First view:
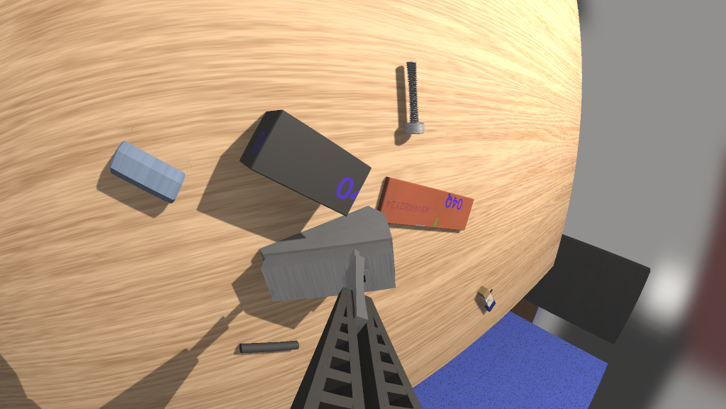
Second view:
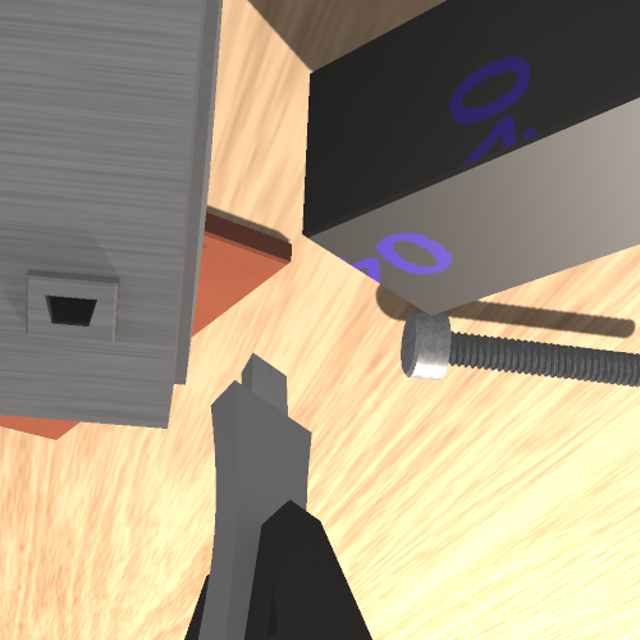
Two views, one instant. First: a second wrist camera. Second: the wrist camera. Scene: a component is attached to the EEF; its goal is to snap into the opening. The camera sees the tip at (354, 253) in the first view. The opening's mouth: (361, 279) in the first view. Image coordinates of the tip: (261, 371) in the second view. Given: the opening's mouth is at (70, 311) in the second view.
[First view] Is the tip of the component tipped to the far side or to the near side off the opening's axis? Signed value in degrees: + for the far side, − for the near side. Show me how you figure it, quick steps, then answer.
If it were straight, the component would be seen about 33° from end-on
It's seen about 33° from end-on
Its rear end leans 33 - 33 = 0°
Answer: 0

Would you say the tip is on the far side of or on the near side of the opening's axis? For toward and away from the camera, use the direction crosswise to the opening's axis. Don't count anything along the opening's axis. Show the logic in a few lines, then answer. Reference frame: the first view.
The first view: tip at (354, 253), opening at (361, 279)
The second view: tip at (261, 371), opening at (70, 311)
Let g be the gap along the axis, d the offset away from the first view's camera, and s the offset to the right in the first view
s ≈ -2.6 mm
In the first view it looks -13.0 mm out along the axis: 0.62 g + 0.78 d + 0.01 s = -13.0
In the second view it looks 24.8 mm across the axis (right is positive): -0.99 d + 0.16 s = 24.8
Solving: g = 11.1 mm, d = -25.5 mm
Answer: near side

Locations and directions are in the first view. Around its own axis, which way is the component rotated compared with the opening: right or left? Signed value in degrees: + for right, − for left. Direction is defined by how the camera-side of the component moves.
+34

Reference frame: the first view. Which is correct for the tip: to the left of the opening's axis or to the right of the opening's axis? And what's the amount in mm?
left, 2.6 mm

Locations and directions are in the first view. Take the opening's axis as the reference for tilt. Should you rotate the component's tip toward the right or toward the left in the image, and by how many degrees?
Toward the left, 2°

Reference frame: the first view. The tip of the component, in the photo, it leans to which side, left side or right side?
right
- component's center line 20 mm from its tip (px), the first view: (354, 278)
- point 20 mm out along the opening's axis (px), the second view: (42, 401)
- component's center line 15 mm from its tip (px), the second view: (261, 445)
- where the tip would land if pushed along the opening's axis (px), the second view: (262, 322)
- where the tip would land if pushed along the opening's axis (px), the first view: (354, 241)

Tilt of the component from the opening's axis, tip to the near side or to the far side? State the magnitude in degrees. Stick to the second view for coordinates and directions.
far side, 2°

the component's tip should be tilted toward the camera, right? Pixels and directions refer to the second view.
yes
